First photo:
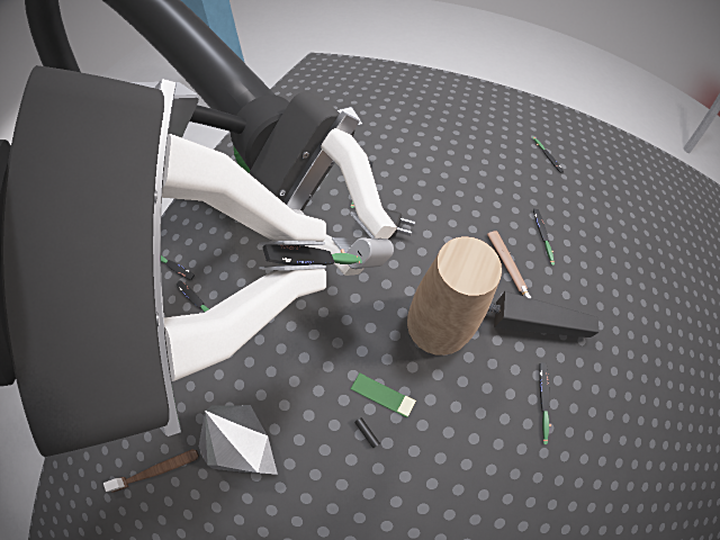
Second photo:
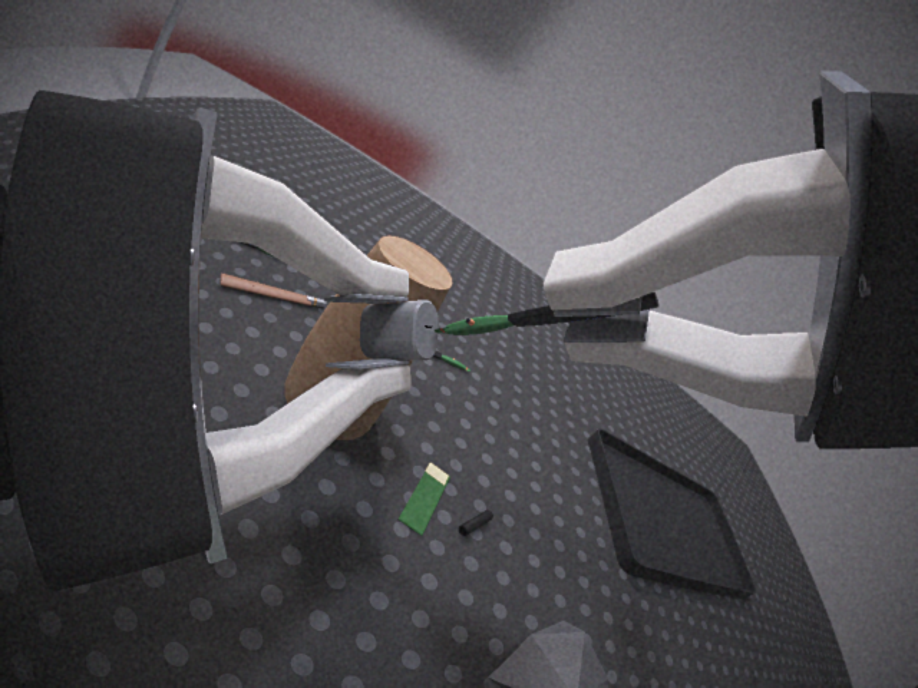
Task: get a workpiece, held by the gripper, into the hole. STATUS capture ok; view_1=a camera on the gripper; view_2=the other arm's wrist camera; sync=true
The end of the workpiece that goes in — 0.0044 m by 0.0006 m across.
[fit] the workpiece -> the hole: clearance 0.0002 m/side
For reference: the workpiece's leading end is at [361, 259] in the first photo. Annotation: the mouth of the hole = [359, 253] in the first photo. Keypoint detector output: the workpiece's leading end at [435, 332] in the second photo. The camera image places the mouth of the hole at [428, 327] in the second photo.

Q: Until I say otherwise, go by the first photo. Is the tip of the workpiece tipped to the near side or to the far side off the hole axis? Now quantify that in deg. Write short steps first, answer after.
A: Tip at [361, 259]
50 mm back along its center line: [306, 256]
If it were straight, that would be at [300, 264]
The difference has a component of 6.1 px to the near side
At about 1.5 px/mm, that's 6.1 / 1.5 = 4.1 mm
Its rear end leans asin(4.1 / 50) = 5° that way, so its tip points to the far side
Answer: 5 degrees to the far side
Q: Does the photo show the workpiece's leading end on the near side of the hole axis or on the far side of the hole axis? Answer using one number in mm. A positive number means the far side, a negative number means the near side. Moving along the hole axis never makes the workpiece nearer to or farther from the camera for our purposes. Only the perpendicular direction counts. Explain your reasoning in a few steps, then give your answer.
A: The first photo: tip at [361, 259], hole at [359, 253]
The second photo: tip at [435, 332], hole at [428, 327]
Let g be the gap along the axis, d the offset away from the first photo's camera, and s the offset downward in the first photo
s ≈ 3.9 mm
In the first photo it looks -0.8 mm out along the axis: 0.58 g + 0.82 d - 0.01 s = -0.8
In the second photo it looks 2.5 mm out along the axis: 0.79 g - 0.42 d + 0.45 s = 2.5
Solving: g = 0.3 mm, d = -1.2 mm
Answer: -1.2
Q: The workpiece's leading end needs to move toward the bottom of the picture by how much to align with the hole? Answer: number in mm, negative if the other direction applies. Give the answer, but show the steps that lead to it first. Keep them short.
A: Tip at [361, 259], hole at [359, 253]
Gap along the axis ≈ 0.4 mm
Pushed straight in, it lands at [361, 259]
Its miss has a component of 6.6 px toward the bottom of the picture
Scale that way ≈ 1.69 px/mm
Offset = 6.6 / 1.69 = 3.9 mm
Answer: -3.9
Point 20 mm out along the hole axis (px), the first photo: [338, 254]
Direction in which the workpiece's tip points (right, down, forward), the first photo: [0.48, 0.02, 0.88]
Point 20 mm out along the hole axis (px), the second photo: [478, 326]
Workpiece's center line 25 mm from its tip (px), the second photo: [497, 322]
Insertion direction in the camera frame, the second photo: [-0.85, 0.00, 0.52]
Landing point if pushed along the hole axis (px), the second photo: [435, 332]
